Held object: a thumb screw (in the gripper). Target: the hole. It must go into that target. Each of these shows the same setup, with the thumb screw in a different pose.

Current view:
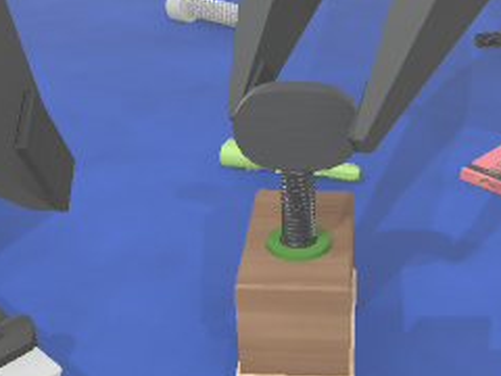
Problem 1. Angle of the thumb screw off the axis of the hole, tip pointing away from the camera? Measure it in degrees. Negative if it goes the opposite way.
0.0
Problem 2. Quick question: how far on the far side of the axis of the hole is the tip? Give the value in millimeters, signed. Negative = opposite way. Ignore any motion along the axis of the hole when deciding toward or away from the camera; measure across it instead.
0.0
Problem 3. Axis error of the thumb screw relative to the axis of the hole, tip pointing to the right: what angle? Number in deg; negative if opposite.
0.0
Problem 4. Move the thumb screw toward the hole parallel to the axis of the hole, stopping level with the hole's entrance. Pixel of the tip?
(298, 238)

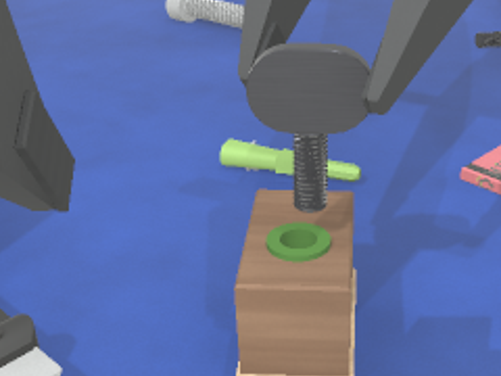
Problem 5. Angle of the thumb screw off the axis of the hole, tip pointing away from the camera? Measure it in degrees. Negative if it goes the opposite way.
-2.0
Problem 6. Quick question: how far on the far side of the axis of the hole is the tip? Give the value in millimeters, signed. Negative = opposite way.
1.6
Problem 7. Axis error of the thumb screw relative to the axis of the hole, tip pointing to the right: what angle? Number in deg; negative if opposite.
-0.3
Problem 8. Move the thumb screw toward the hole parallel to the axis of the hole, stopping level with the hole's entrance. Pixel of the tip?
(310, 235)

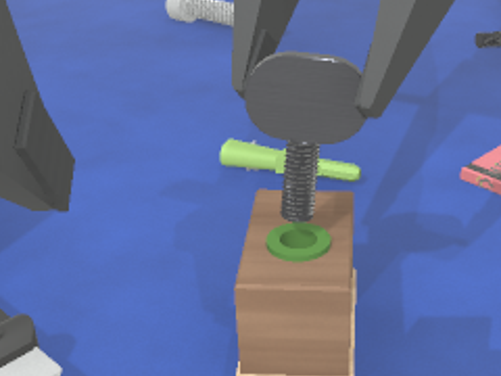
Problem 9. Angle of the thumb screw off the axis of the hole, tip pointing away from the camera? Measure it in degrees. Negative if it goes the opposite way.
-7.3
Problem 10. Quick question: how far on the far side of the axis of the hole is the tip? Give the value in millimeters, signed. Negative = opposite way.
1.4
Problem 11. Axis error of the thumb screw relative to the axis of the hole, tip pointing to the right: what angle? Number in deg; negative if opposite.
-5.5
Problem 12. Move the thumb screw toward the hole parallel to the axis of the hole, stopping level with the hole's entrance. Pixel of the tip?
(297, 235)

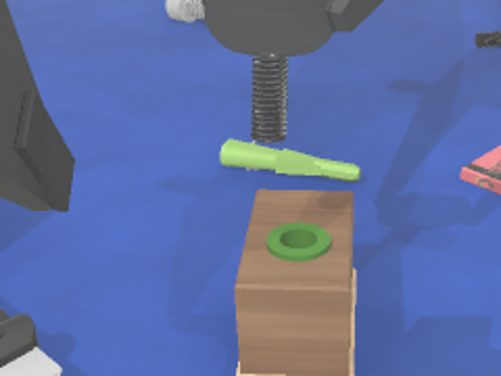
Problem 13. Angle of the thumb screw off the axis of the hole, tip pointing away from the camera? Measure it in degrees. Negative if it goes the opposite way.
-5.1
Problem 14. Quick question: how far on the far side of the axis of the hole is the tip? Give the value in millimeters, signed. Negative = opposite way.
-3.3
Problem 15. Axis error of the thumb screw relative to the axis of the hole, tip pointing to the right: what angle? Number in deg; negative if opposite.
-2.3
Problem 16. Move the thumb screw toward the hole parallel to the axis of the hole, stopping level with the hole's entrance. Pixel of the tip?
(272, 246)

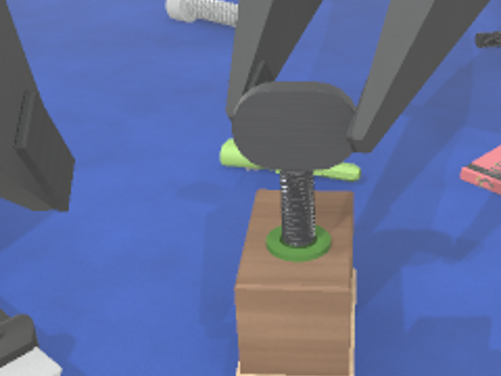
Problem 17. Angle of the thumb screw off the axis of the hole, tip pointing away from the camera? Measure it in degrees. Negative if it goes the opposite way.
0.0
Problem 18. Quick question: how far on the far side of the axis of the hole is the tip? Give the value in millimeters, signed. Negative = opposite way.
0.1
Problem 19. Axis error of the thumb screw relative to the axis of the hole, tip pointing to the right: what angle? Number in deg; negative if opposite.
0.7
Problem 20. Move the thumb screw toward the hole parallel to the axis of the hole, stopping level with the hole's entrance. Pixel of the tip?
(298, 238)
